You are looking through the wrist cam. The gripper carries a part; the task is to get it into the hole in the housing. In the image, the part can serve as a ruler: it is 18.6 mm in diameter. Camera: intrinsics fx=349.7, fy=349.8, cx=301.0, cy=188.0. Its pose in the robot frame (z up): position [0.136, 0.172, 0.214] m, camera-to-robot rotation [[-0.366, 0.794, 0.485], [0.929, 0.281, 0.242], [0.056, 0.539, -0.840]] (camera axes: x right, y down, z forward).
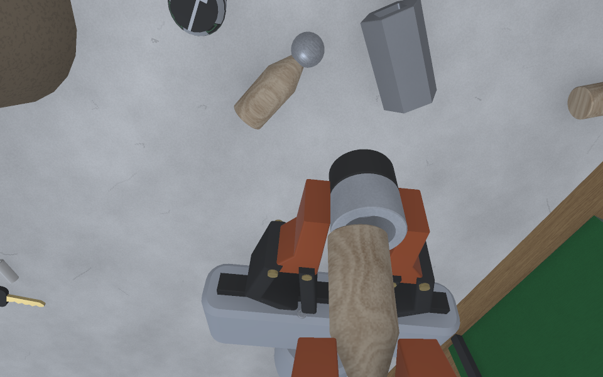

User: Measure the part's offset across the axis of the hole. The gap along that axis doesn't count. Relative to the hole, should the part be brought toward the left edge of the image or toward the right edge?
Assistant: It should be brought toward the right edge.

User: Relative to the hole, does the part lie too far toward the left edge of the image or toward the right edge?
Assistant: It lies too far toward the left edge.

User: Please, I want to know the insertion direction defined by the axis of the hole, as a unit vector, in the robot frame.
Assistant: [-0.22, 0.01, -0.98]
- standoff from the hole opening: 0.0116 m
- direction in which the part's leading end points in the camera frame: [0.02, -0.85, 0.53]

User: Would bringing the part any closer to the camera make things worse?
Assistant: Yes

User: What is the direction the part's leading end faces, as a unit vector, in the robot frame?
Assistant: [-0.43, -0.09, -0.90]

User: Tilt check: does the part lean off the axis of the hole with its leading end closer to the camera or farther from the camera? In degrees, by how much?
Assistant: closer, 14 degrees

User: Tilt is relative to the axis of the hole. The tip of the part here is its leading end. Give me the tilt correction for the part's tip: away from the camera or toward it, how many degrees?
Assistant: Away from the camera, 14°

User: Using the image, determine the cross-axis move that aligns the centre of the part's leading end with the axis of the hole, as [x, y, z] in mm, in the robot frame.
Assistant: [9.3, 10.7, -1.9]
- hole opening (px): (368, 233)
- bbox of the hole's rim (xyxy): [342, 215, 395, 249]
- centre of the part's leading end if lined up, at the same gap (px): (372, 260)
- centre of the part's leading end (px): (357, 236)

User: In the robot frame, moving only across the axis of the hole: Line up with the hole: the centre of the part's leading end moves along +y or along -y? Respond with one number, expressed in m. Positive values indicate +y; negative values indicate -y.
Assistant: 0.0107

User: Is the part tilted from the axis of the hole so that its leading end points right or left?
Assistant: right

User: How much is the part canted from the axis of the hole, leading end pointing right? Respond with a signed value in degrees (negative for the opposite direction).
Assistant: 2
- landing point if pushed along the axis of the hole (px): (354, 209)
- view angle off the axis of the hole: 52 degrees
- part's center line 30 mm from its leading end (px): (364, 339)
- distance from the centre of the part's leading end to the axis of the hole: 0.0143 m
